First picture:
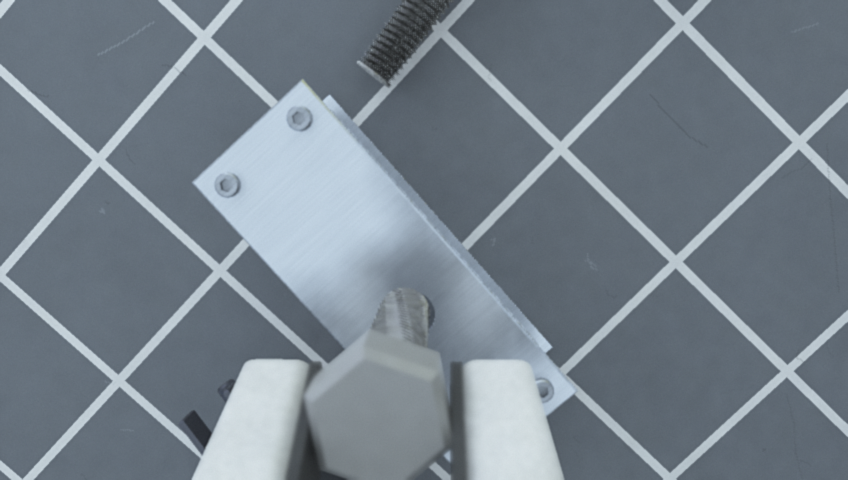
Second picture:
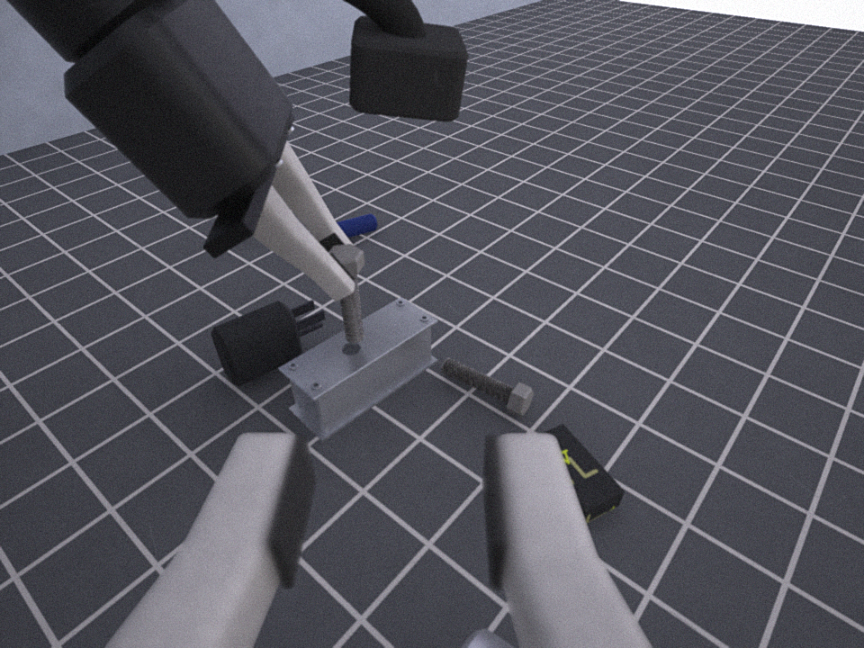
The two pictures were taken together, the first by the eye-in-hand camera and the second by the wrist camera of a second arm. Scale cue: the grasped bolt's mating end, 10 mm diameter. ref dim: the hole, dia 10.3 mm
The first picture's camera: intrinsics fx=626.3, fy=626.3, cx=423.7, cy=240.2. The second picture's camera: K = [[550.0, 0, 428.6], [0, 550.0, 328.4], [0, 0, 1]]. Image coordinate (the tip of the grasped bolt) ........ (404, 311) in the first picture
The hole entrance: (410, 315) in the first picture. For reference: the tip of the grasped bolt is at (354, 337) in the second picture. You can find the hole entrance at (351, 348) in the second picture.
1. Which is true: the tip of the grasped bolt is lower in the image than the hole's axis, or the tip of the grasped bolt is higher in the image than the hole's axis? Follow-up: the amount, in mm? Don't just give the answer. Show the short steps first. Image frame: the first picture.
Tip at (404, 311), hole at (410, 315)
Gap along the axis ≈ 7.3 mm
Pushed straight in, it lands at (406, 302)
Its miss has a component of 12.2 px up in the image
Scale that way ≈ 4.73 px/mm
Offset = 12.2 / 4.73 = 2.6 mm
So: 2.6 mm higher
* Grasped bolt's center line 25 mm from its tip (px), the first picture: (395, 350)
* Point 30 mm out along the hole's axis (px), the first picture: (401, 361)
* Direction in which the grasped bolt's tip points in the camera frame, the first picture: [0.03, -0.13, 0.99]
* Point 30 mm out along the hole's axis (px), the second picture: (345, 304)
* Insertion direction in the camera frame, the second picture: [0.01, 0.76, 0.65]
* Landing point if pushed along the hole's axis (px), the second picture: (356, 347)
